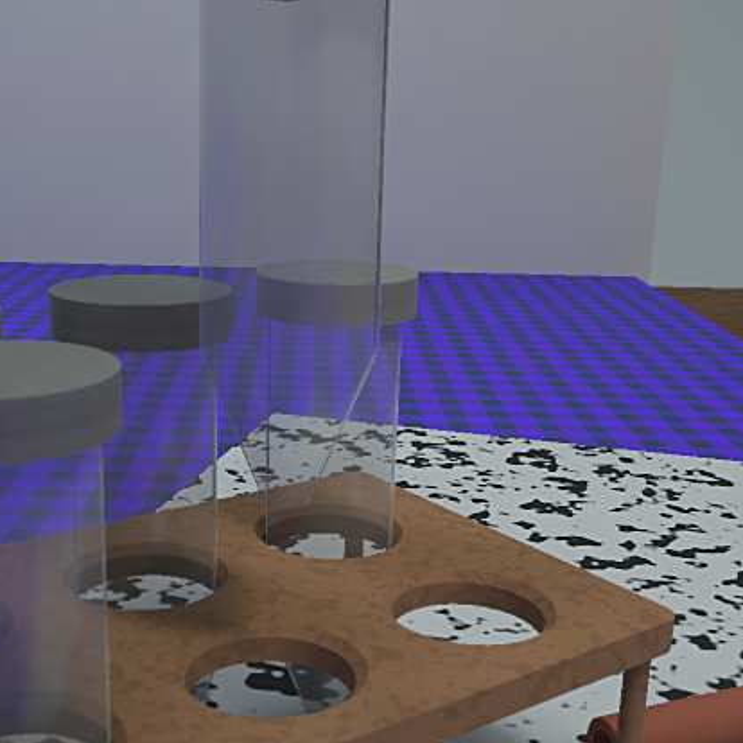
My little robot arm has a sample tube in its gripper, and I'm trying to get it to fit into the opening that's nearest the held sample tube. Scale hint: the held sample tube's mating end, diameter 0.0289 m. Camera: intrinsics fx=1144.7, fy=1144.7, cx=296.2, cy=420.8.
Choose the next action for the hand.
Swing the sample tube's top 4 deg toward the viewer, pivoting on its tip. Move the sample tube 2.1 mm to the left. Then slide it straight in.
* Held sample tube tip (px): [285, 503]
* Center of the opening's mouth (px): [270, 666]
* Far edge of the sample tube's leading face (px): [285, 497]
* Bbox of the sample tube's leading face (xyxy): [264, 497, 307, 509]
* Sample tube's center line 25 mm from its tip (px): [288, 354]
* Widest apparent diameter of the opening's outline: 171 px
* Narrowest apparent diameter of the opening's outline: 83 px
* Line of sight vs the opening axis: 62 deg
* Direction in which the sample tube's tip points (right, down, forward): [-0.02, 0.98, 0.22]
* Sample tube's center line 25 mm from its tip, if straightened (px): [288, 356]
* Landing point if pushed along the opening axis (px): [282, 665]
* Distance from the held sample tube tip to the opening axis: 2.1 mm
